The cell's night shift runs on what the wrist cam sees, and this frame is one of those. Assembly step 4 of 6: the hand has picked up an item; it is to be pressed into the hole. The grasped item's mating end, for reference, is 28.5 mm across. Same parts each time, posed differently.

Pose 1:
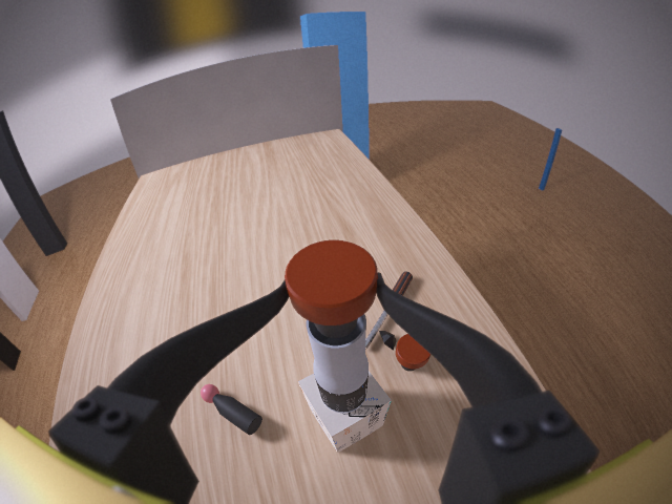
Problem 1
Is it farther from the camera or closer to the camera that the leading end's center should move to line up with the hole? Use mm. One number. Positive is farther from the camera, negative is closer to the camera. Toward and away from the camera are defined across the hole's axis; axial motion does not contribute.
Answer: 0

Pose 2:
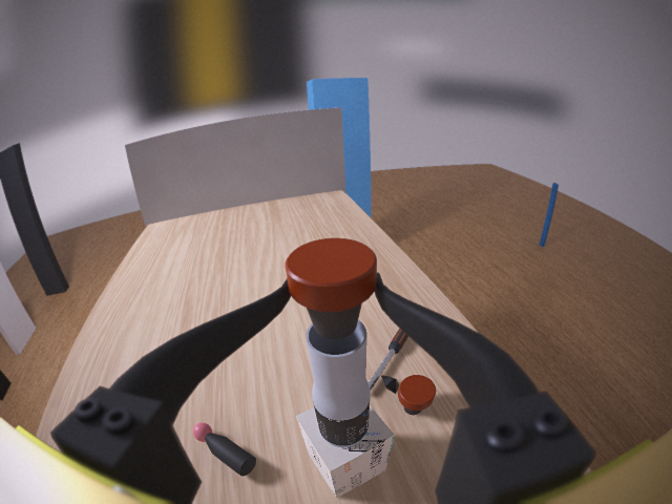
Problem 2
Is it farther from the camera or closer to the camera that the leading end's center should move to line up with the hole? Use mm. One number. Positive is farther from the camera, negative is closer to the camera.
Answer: 0
